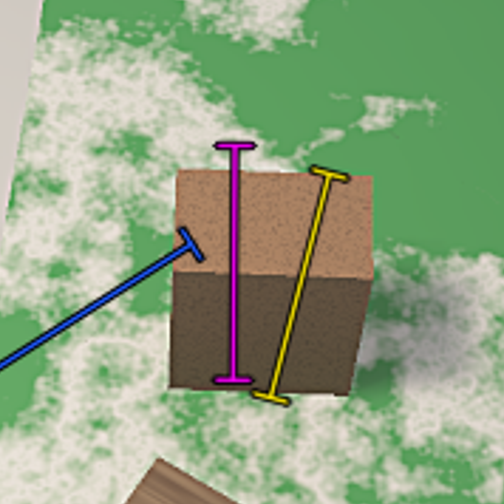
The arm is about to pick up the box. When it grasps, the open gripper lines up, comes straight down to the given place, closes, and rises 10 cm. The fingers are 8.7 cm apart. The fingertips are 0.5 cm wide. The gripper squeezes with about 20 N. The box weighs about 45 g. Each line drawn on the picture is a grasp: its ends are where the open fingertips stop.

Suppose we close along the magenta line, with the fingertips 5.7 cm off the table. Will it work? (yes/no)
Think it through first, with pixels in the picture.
Open fingertips: (232, 380) and (234, 145)
Way in: clear.
The fingers overlap it by 2.0 cm from their tips.
Width at the pads: 3.7 cm
Once gripped, the pads press on it head-on.
Weight: about 45 g
Center of mass: (266, 286), 1.1 cm horizontally from the middle of where it's gripped
The pads can hold that.
Answer: yes
